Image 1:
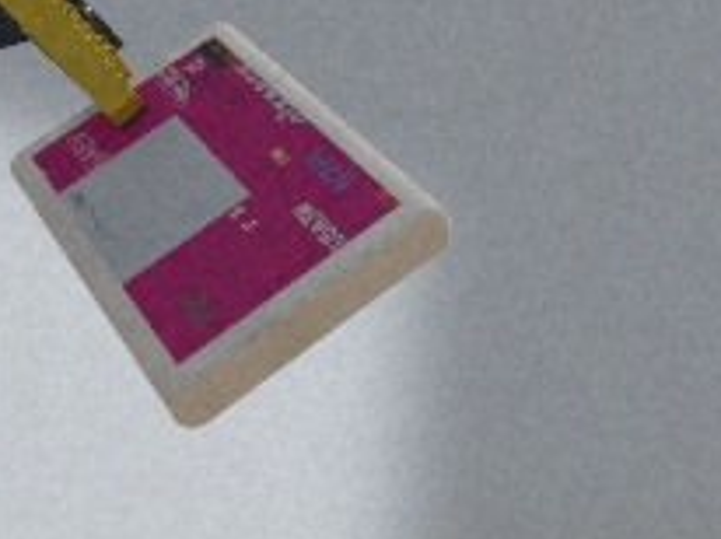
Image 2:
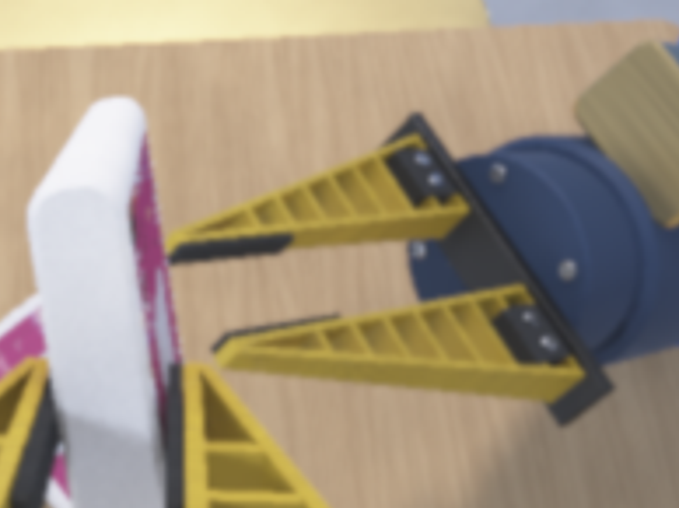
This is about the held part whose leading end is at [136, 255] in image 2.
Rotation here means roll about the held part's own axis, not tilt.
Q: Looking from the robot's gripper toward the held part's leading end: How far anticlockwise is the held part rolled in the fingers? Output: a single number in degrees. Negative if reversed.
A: +11
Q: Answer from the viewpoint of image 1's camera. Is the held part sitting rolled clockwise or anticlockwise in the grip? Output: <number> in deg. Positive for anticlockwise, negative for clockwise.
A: -11
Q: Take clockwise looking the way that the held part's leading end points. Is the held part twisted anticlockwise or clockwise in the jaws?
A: anticlockwise
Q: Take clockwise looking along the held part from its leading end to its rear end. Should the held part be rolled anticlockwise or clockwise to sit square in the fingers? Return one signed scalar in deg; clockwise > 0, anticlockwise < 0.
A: -11
